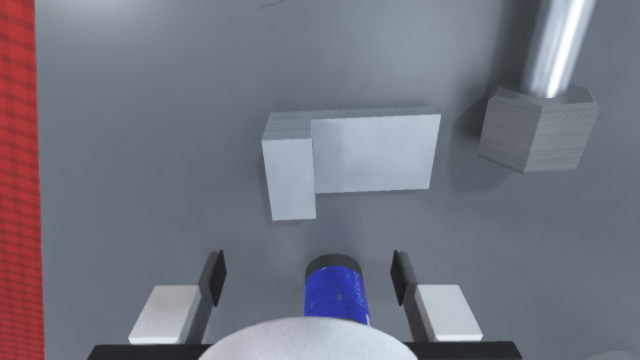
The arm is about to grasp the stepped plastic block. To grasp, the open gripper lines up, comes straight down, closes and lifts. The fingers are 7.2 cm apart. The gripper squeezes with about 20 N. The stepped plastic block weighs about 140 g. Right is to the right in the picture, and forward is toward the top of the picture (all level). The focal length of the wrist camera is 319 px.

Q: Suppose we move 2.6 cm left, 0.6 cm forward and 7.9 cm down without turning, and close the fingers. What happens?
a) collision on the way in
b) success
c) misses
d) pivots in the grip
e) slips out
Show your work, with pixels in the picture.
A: Open fingertips: [210, 162] and [324, 163]
Their height above the table: 3.1 cm
Way in: clear.
The fingers overlap it by 1.6 cm from their tips.
Width at the pads: 2.8 cm
Once gripped, the pads press on it head-on.
Weight: about 140 g
Center of mass: [335, 157], 2.9 cm horizontally from the middle of where it's gripped
The pads can hold that.
Answer: b

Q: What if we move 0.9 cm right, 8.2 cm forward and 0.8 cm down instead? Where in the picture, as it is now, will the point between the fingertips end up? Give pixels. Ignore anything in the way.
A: [333, 59]

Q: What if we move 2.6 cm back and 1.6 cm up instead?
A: [310, 331]

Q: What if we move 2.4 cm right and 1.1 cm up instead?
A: [369, 279]

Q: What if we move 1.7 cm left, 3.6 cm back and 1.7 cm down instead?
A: [279, 287]
